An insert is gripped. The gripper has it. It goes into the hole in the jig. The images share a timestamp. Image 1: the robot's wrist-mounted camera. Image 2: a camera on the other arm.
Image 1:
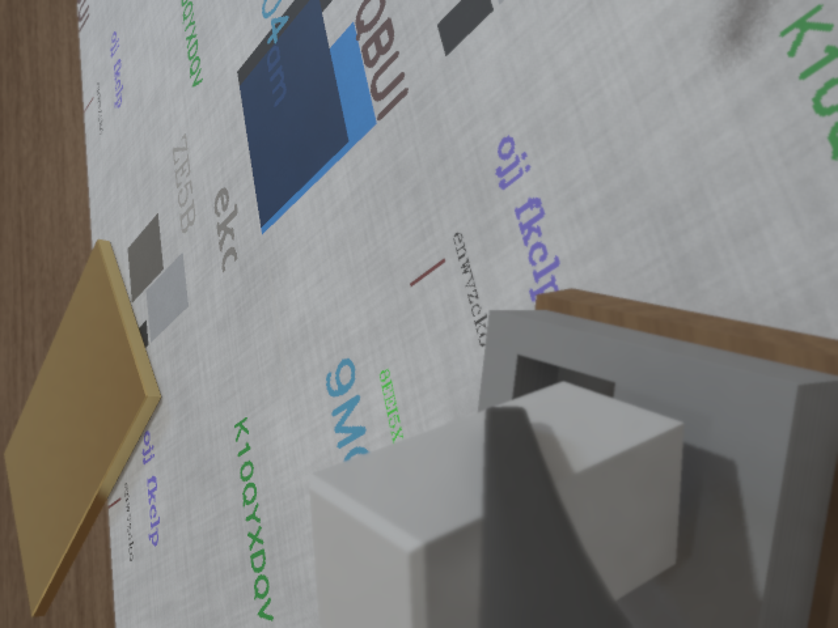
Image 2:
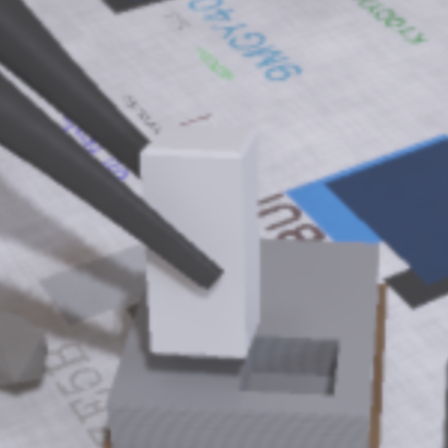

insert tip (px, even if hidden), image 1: [622, 466]
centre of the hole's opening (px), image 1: [555, 430]
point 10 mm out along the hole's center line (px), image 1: [515, 435]
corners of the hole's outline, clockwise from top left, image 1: [517, 354], [615, 382], [597, 514], [503, 472]
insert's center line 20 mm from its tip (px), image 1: [532, 509]
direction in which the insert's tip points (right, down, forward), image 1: [0.77, -0.20, 0.60]
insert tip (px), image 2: [207, 339]
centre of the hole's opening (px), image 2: [290, 364]
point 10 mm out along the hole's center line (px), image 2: [290, 331]
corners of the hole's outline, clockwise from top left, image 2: [249, 335], [339, 339], [334, 395], [238, 391]
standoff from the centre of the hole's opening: 7.0 mm
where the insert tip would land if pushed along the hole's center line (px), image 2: [209, 362]
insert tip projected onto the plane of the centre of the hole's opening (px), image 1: [649, 461]
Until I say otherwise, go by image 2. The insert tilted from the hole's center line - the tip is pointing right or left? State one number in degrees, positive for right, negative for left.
-1
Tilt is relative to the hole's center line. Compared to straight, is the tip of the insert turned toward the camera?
Yes
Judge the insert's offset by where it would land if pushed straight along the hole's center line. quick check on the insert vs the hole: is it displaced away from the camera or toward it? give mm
away from the camera, 2.3 mm
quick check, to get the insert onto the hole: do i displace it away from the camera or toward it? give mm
toward the camera, 2.3 mm
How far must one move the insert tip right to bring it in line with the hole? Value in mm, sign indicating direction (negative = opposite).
20.1
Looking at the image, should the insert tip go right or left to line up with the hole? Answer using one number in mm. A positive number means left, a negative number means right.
-20.1
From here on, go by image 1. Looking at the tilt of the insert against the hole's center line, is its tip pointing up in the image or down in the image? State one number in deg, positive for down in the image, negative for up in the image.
-11
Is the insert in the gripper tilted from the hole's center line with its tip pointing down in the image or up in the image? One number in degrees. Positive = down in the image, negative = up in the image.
-11
